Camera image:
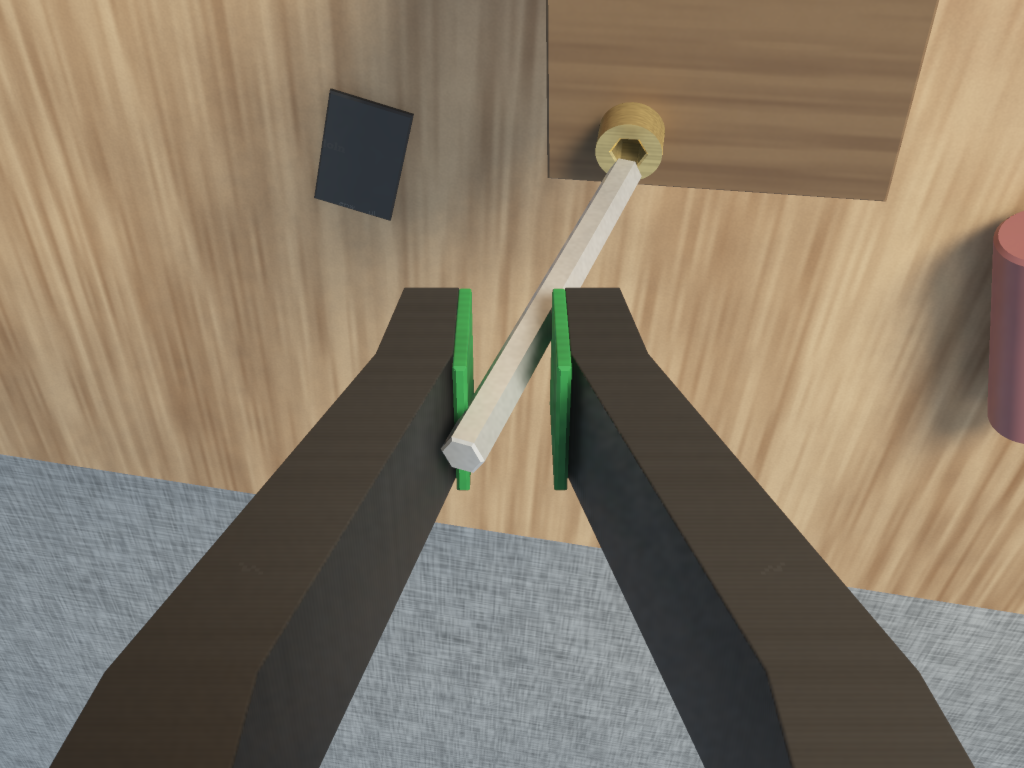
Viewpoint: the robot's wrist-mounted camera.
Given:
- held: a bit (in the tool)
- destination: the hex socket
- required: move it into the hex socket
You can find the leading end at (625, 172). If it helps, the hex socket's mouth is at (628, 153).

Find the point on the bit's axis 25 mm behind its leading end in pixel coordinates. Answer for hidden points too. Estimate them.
(579, 253)

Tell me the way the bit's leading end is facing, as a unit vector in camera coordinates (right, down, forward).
[0.34, -0.60, 0.73]

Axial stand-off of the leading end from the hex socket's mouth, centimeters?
0.51 cm

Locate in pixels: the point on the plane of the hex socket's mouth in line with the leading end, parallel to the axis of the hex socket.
(628, 153)

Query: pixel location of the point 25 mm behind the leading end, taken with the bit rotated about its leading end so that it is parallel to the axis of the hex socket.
(610, 275)

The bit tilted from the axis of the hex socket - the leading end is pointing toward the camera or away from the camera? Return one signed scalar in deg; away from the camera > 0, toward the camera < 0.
6

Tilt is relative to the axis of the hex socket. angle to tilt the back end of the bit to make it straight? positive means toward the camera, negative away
-6°

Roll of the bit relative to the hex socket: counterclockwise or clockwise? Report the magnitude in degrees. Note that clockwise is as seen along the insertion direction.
Clockwise, 2°

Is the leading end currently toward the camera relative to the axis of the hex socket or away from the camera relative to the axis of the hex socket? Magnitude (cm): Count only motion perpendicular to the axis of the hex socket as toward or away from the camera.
Away, 0.01 cm

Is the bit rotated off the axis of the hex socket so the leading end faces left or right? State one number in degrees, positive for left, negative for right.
-11

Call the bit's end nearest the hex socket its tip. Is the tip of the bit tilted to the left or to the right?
The tip is tilted to the right.
